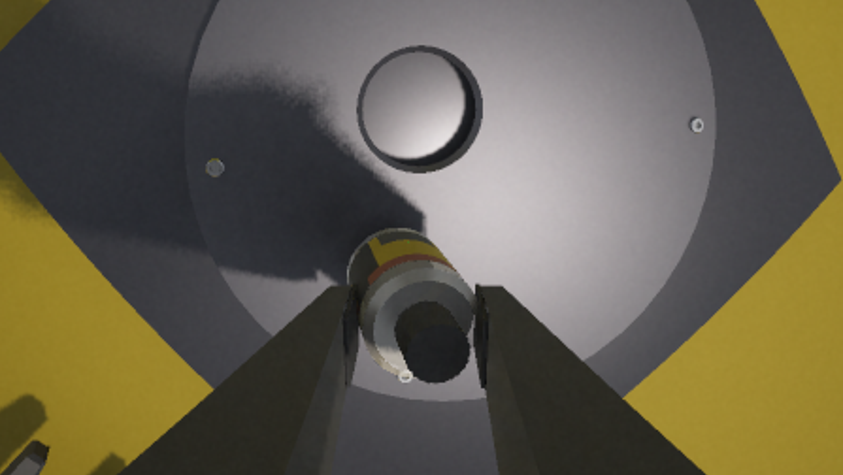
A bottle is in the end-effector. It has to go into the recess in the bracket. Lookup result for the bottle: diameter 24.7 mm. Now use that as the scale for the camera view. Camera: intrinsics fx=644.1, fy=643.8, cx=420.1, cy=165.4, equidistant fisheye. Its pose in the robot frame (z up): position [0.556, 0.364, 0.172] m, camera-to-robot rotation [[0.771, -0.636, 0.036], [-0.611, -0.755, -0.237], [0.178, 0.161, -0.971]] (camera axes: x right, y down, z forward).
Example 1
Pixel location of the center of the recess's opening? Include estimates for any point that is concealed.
(421, 109)

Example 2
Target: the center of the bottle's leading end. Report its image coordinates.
(394, 272)

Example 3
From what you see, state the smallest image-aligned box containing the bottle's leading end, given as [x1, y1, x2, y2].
[354, 233, 434, 310]

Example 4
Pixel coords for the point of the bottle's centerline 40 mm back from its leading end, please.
(429, 337)

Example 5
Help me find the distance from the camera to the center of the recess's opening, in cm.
16.3 cm

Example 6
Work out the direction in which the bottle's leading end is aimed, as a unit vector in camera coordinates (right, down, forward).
[-0.20, -0.16, 0.97]

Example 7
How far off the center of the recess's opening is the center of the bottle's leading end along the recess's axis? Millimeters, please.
Can't tell exactly when looking along the axis: roughly 4 to 21 mm. A look from the side would help.

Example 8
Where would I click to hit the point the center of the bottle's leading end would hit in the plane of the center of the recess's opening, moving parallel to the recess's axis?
(391, 264)

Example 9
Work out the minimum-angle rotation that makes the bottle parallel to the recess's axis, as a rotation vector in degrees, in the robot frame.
[-1, -1, 0]

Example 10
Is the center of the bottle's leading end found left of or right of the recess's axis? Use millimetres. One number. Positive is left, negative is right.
8

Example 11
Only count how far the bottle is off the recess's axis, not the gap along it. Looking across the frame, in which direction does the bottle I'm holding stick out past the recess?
To the left.

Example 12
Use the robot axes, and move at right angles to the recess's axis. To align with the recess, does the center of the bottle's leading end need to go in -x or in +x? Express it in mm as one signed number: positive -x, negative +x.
-31

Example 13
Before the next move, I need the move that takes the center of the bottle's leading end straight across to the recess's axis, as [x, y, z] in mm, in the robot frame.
[31.3, 26.7, 0.0]

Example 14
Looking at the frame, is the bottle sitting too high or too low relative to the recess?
Too low

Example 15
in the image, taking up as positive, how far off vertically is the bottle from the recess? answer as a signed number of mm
-40 mm

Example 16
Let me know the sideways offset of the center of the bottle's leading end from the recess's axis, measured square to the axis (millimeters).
41 mm

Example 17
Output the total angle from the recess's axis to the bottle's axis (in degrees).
2°
